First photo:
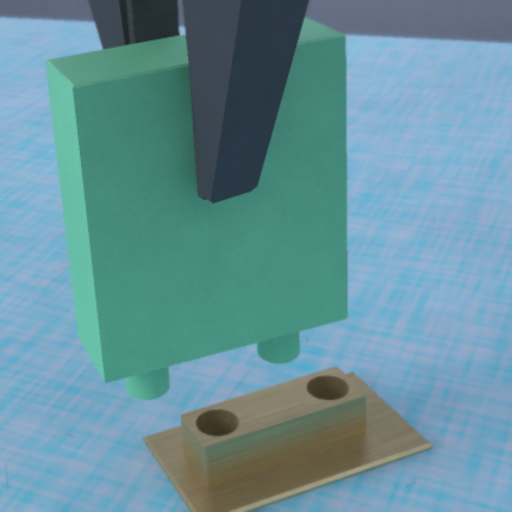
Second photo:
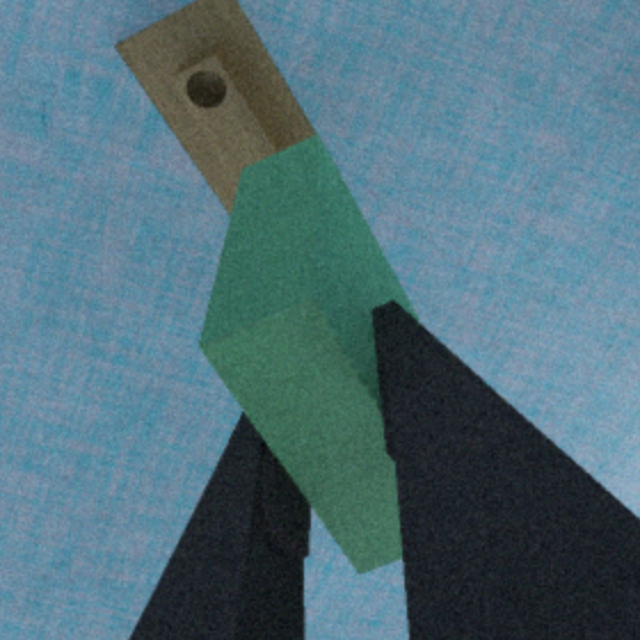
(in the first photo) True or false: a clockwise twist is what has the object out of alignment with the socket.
True
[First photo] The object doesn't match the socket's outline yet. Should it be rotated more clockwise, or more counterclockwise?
It should be rotated more counterclockwise.
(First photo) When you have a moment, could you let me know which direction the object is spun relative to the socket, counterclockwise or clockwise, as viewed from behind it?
Clockwise
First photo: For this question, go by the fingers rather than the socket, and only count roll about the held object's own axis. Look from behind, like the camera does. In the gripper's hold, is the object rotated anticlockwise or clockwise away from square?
It's rotated clockwise by 8.6 degrees.
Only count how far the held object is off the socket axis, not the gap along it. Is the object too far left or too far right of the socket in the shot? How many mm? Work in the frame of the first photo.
Left, 12.3 mm
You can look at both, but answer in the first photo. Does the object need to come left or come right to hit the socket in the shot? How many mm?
Right, 12.3 mm
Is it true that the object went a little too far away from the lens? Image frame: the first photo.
No
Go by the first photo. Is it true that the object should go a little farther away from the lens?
Yes
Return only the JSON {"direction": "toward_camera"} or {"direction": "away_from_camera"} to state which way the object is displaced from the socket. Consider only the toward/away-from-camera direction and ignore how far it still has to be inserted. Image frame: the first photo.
{"direction": "toward_camera"}
